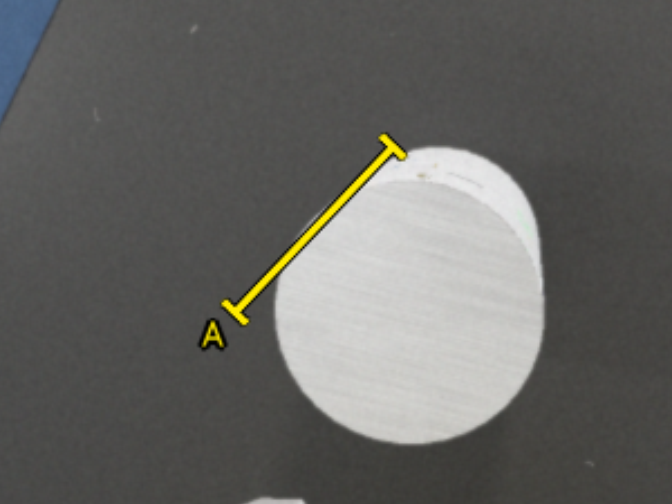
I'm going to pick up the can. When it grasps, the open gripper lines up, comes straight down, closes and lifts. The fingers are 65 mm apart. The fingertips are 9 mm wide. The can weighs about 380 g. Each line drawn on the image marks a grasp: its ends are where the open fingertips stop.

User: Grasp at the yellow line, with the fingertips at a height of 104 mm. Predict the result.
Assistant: It slips out as the fingers close.
